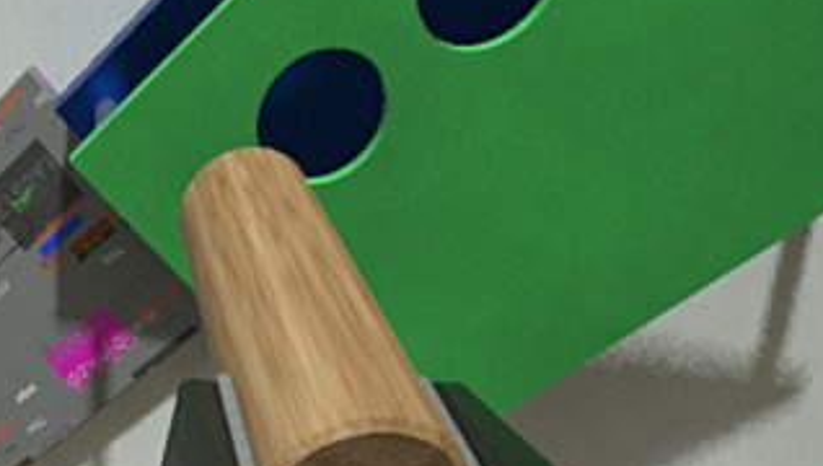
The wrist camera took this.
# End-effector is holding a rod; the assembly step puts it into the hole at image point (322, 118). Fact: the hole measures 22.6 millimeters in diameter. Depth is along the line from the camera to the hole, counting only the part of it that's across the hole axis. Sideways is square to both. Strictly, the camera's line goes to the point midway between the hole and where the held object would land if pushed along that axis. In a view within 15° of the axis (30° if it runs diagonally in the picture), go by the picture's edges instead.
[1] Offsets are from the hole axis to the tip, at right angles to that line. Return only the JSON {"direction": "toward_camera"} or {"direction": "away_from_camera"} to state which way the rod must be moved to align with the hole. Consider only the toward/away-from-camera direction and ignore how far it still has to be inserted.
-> {"direction": "toward_camera"}
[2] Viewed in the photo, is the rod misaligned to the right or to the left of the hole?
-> Left
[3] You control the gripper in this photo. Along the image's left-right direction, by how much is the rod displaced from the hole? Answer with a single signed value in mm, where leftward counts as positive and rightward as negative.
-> +18.2 mm
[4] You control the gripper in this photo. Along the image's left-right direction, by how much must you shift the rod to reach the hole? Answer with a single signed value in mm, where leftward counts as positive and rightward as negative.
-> -18.2 mm
